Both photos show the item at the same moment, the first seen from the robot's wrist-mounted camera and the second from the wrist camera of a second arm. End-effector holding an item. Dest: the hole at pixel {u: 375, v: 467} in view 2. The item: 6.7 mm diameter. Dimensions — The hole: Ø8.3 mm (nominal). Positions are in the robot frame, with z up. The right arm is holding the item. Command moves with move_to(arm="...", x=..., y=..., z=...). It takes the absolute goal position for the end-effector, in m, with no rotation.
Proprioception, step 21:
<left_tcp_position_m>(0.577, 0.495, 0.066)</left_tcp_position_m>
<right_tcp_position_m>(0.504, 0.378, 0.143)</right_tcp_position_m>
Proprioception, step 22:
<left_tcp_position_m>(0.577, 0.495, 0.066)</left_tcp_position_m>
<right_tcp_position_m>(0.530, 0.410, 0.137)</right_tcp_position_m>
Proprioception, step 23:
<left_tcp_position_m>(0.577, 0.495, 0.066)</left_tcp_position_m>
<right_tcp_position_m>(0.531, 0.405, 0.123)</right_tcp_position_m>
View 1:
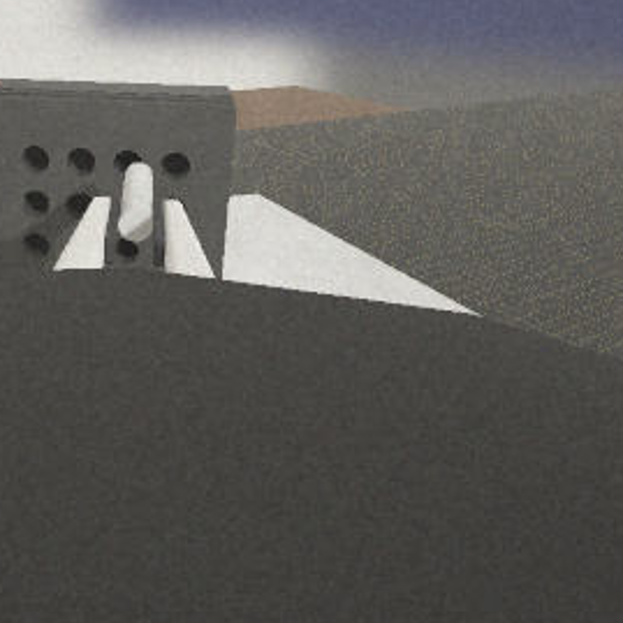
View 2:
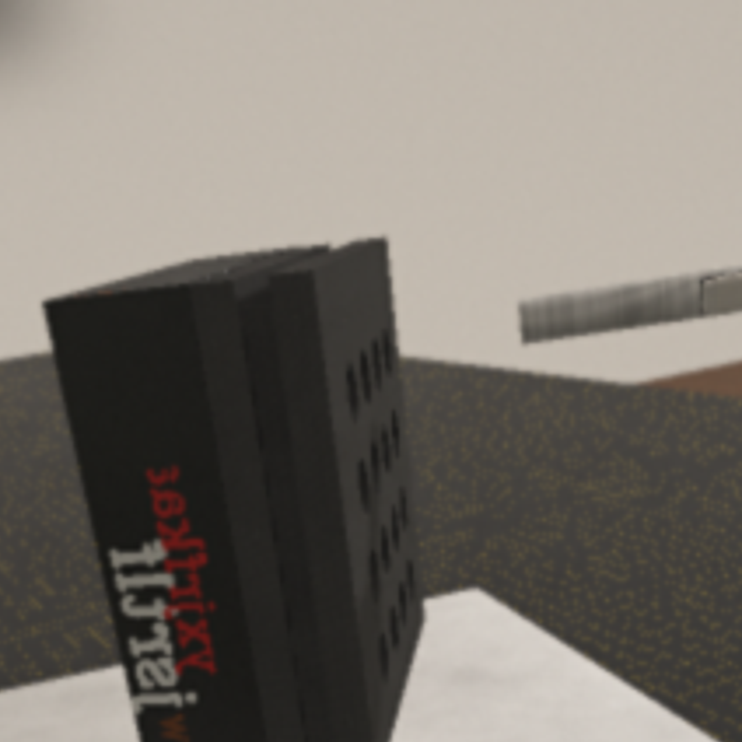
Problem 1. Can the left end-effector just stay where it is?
move_to(arm="left", x=0.577, y=0.495, z=0.066)
